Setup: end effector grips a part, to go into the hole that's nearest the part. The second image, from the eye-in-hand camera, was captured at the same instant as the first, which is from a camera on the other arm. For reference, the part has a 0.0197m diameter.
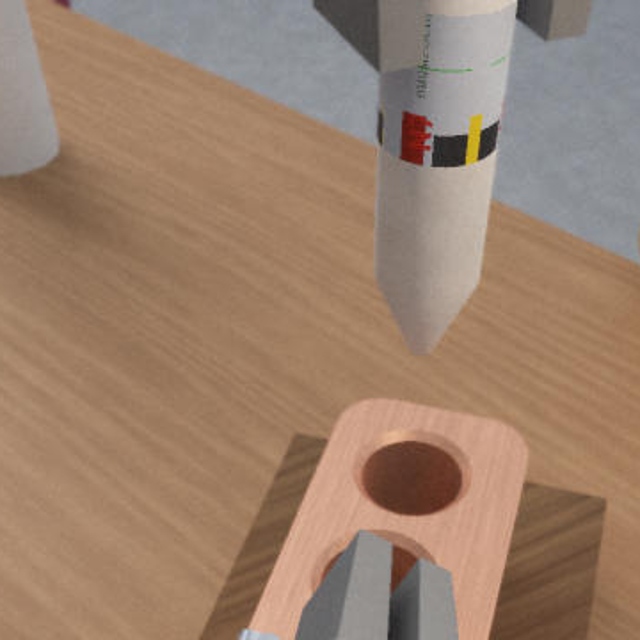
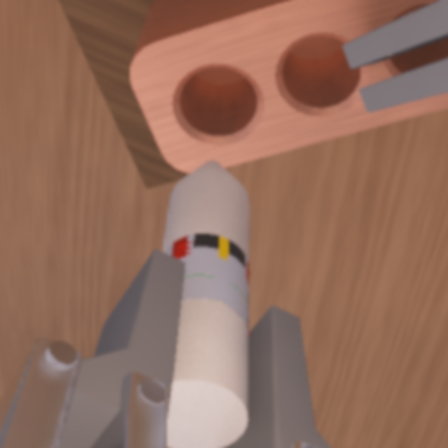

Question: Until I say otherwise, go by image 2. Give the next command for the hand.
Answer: It's lined up and straight, so guide it straight in.
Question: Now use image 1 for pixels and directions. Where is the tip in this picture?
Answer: [420, 347]
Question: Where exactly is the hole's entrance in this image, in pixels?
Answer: [412, 471]
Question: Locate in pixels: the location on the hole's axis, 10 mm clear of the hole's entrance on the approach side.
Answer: [415, 440]
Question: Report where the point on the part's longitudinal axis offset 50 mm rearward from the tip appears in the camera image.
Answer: [440, 96]
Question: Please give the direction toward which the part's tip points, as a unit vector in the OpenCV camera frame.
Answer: [-0.02, 0.62, 0.78]
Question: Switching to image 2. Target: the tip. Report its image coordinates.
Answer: [212, 168]
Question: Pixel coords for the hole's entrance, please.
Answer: [218, 105]
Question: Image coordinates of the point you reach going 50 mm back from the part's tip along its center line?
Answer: [203, 287]
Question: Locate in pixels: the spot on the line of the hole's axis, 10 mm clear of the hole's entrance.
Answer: [217, 120]
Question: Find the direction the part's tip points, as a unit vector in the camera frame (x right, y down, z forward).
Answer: [0.05, -0.61, 0.79]
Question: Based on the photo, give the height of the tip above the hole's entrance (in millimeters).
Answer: 35.8 mm
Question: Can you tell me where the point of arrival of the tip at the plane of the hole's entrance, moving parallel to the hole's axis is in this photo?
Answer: [217, 107]
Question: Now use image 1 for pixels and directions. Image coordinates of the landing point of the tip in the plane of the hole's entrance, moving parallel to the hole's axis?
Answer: [410, 468]
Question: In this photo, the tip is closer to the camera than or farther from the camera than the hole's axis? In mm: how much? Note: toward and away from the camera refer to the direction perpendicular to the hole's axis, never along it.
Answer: farther, 0.7 mm
